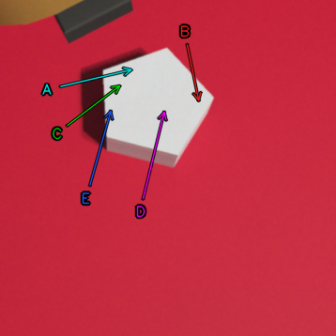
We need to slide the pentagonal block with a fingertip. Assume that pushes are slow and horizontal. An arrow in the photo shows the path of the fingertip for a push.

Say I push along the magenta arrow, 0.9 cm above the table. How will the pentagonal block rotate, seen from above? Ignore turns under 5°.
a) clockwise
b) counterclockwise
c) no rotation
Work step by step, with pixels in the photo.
The push goes from (143, 199) to (164, 112).
In the photo, it goes mostly up.
The center of mass is at (152, 108).
The push's line passes right of the center of mass.
Pushing up, right of the center of mass, turns it counterclockwise.
Answer: b
